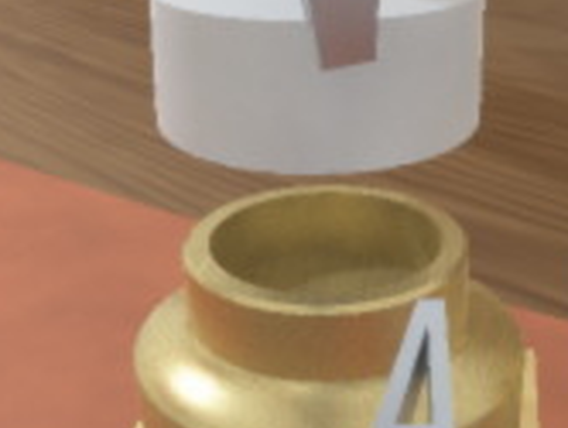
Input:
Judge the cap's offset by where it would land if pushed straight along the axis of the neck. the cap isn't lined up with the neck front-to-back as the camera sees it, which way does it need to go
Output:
forward, toward the camera
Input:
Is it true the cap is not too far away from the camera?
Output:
No
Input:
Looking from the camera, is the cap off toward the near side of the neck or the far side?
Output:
Far side
